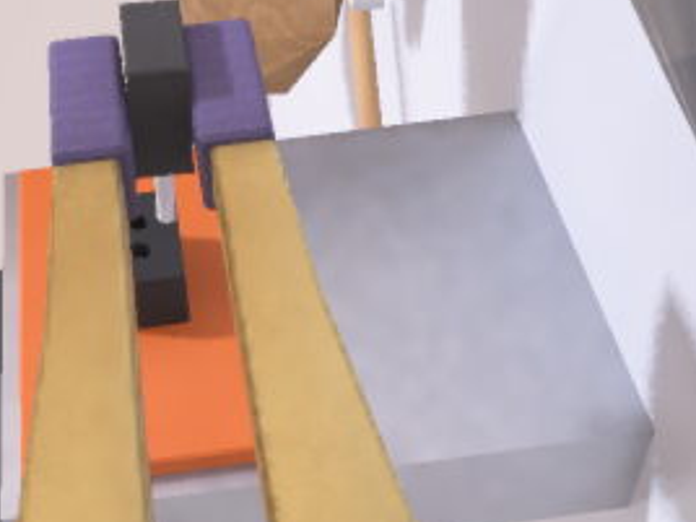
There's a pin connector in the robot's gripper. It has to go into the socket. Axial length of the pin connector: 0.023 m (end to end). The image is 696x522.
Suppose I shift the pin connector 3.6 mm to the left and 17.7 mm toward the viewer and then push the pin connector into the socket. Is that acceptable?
Not yet. That move goes the wrong way. Swing the pin connector's tail end 2° to the left, pivoting on its tip. Shift the pin connector 3.6 mm to the left and 17.7 mm away from the viewer. Then slide it straight in.

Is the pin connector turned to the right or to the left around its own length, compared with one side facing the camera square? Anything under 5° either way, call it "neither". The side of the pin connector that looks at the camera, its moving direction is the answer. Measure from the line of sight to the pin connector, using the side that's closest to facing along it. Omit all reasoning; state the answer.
neither

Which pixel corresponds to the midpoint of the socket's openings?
x=139, y=235

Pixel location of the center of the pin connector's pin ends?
x=164, y=199

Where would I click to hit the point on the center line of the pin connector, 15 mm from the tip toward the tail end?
x=157, y=97

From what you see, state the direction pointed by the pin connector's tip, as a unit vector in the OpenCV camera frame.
[0.02, 0.73, 0.69]

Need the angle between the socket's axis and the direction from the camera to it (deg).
42

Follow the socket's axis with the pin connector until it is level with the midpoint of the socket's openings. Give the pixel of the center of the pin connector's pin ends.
x=182, y=336

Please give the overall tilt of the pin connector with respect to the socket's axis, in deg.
2
